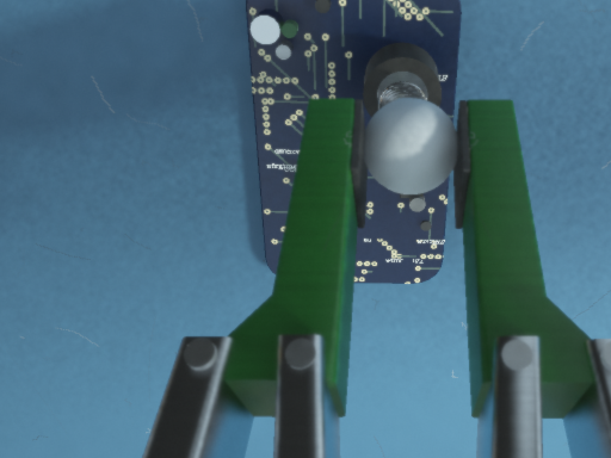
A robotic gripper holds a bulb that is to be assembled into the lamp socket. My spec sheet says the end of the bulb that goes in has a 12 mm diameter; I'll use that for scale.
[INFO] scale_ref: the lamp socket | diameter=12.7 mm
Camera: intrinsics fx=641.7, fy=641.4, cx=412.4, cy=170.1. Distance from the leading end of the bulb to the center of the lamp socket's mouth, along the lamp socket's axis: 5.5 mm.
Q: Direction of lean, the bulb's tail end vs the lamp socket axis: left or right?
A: Right
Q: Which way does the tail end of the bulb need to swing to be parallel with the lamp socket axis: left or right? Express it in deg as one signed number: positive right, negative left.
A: -3
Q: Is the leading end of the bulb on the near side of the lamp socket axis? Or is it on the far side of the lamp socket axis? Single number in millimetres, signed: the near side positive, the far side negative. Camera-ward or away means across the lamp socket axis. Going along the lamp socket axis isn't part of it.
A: 0.0
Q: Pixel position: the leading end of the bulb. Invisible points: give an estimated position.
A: (402, 103)
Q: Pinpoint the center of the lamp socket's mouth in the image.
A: (402, 95)
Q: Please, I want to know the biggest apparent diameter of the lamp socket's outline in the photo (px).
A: 50 px
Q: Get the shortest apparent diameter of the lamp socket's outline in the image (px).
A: 47 px
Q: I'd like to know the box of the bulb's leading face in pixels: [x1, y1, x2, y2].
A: [378, 81, 425, 125]
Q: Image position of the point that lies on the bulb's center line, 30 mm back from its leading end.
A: (412, 157)
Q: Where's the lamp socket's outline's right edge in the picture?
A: (427, 94)
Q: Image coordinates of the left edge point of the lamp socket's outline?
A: (377, 96)
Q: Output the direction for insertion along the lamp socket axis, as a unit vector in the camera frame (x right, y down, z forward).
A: [-0.03, -0.46, 0.89]
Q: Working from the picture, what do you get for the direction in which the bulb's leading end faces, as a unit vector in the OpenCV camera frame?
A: [-0.08, -0.45, 0.89]
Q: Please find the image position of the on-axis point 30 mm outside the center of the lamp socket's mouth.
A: (404, 146)
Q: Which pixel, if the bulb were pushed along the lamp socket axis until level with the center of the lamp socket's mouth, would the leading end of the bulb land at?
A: (402, 95)
